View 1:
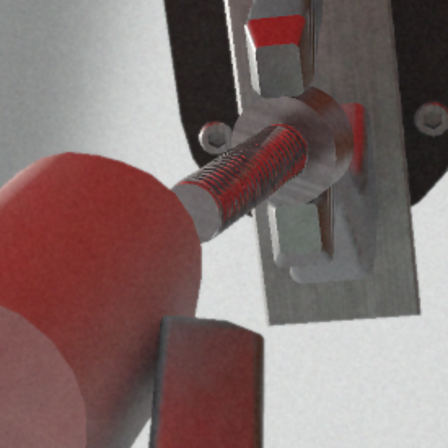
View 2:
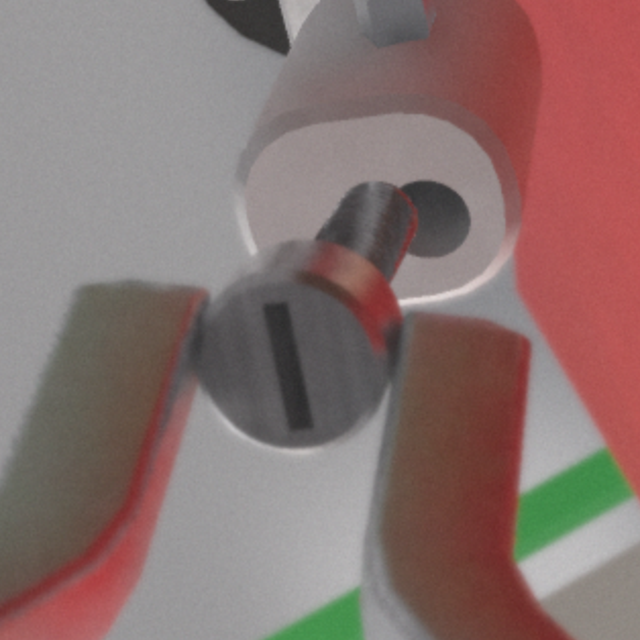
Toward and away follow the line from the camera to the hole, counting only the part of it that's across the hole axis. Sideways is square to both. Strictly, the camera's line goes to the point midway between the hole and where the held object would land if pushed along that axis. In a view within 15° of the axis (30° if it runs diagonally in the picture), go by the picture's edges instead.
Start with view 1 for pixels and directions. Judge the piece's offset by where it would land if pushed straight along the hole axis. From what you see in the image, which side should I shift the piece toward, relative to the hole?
The left
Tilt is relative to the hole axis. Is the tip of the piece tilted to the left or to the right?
The tip is tilted to the left.
